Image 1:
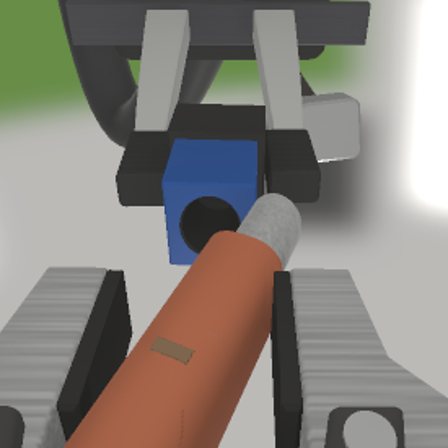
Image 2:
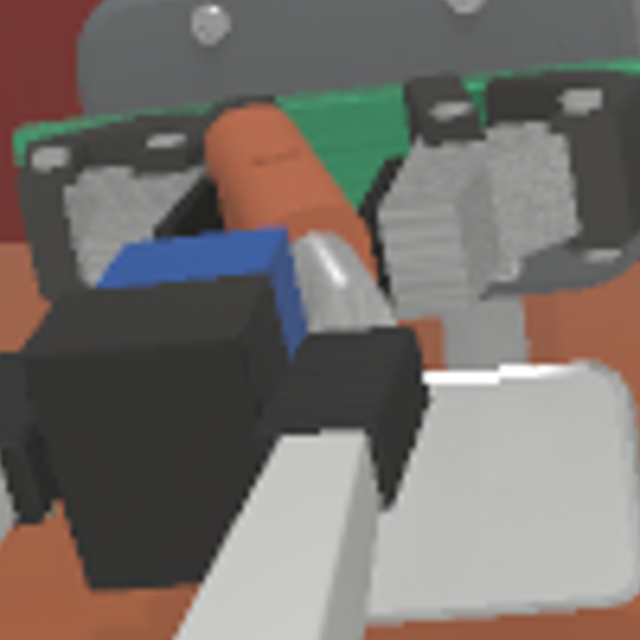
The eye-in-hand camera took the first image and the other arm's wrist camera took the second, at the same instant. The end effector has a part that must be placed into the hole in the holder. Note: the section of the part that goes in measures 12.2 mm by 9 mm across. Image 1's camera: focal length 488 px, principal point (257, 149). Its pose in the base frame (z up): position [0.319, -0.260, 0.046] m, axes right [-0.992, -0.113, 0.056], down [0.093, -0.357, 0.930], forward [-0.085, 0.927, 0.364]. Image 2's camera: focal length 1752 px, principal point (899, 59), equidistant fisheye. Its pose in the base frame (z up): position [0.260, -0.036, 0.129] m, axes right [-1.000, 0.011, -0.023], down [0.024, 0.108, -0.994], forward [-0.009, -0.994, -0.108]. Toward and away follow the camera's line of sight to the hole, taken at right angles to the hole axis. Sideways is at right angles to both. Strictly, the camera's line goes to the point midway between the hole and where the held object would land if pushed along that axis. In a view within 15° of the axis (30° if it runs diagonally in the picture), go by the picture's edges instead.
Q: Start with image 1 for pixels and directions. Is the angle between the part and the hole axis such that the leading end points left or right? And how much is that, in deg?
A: right, 22°

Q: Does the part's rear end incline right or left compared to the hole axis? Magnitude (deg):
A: left, 22°

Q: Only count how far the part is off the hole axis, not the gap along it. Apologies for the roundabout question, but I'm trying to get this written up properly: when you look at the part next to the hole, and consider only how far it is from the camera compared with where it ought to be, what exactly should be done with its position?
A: Move it farther from the camera

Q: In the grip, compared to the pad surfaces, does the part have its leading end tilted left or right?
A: right

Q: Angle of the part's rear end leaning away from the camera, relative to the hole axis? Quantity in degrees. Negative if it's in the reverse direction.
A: 4

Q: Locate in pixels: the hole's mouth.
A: (210, 228)

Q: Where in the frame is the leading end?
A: (277, 220)

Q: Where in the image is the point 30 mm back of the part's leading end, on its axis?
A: (189, 375)

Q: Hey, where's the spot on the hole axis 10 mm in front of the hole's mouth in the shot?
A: (204, 270)

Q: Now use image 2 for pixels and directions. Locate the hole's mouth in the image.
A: (226, 328)

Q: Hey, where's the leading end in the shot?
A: (355, 342)

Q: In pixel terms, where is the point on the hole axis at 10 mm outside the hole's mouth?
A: (247, 285)

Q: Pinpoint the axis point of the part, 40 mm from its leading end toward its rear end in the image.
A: (271, 201)

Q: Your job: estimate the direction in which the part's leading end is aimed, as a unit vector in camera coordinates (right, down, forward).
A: [0.51, 0.26, -0.82]

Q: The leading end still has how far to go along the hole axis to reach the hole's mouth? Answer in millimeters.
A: 1.7 mm

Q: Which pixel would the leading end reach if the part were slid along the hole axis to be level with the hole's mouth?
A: (352, 350)

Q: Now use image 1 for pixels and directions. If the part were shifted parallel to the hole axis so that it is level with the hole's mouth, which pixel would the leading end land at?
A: (277, 214)

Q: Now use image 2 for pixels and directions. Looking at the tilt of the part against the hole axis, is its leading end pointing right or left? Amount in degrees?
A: right, 20°
